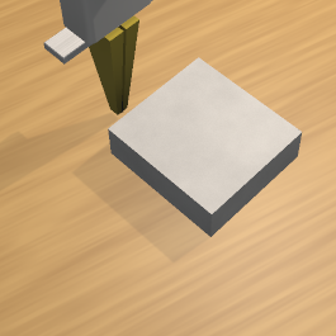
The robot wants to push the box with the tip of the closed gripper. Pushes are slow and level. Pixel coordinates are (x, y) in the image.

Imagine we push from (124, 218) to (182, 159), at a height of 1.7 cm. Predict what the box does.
It slides along with almost no turn.
